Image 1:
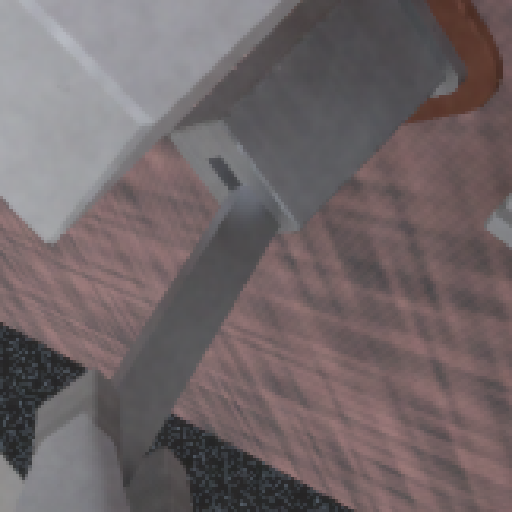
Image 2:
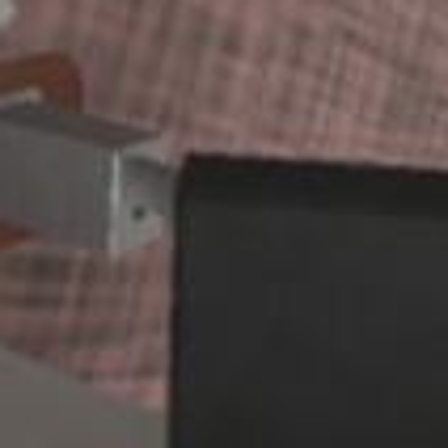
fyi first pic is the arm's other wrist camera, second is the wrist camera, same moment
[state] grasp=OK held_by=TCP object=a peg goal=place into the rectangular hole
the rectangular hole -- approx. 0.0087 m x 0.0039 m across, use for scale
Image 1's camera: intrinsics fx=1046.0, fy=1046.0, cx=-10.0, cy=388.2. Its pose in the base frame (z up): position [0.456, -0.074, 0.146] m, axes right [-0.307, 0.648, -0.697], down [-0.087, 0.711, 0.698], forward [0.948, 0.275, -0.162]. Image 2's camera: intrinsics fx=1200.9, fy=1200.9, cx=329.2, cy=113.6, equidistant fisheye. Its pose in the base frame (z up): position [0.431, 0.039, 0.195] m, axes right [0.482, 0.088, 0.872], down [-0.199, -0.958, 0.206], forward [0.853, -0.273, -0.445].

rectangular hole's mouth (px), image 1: [231, 182]
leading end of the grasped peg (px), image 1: [255, 208]
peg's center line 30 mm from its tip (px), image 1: [159, 364]
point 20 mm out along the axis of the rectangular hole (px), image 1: [134, 280]
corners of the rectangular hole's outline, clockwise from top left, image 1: [206, 159], [220, 156], [257, 205], [241, 206]
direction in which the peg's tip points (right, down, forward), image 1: [0.51, -0.73, 0.46]
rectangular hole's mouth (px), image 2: [140, 196]
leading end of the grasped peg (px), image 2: [135, 178]
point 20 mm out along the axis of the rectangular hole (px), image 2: [237, 226]
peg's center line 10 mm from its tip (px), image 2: [169, 193]
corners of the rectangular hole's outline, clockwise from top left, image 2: [134, 175], [148, 170], [145, 217], [132, 223]
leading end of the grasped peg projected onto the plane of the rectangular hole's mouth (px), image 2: [131, 177]
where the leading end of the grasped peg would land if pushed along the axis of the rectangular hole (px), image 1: [259, 203]

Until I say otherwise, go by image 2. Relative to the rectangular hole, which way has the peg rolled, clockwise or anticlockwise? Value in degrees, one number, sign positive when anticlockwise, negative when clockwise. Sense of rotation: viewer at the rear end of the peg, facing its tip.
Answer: 2

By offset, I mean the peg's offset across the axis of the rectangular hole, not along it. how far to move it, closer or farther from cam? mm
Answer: farther, 4.2 mm

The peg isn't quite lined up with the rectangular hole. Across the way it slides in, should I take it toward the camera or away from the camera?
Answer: away

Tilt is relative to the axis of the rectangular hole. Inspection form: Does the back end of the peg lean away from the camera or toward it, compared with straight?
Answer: The back end leans 20° toward the camera.

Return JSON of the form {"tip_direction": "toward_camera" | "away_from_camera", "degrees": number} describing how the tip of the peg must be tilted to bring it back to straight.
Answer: {"tip_direction": "toward_camera", "degrees": 20}

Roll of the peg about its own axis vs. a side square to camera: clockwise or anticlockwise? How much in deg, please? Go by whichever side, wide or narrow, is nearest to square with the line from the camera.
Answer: Unclear from this view: somewhere between 19° anticlockwise and 58° anticlockwise. A closer look or another angle would help.

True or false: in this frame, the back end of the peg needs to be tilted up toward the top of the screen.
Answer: True

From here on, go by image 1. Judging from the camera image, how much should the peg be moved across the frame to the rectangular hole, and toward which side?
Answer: 4.9 mm toward the left

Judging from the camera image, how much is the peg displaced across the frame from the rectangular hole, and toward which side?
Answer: 4.9 mm toward the right

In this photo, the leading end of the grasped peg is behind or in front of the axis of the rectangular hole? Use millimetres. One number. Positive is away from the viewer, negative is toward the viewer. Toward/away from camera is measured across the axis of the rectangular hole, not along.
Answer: -1.2
